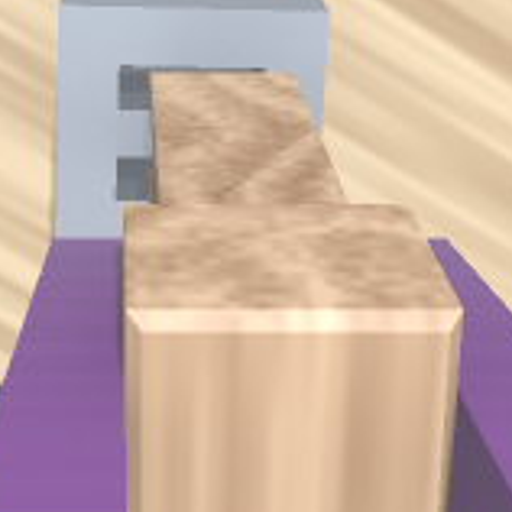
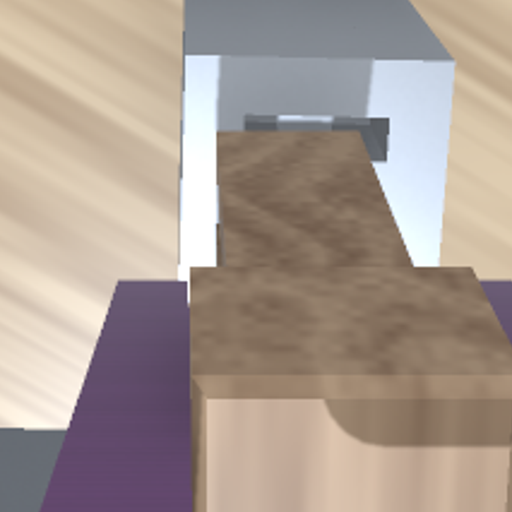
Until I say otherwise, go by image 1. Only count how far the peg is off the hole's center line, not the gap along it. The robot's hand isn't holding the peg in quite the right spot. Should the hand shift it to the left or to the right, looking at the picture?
It should shift it to the left.
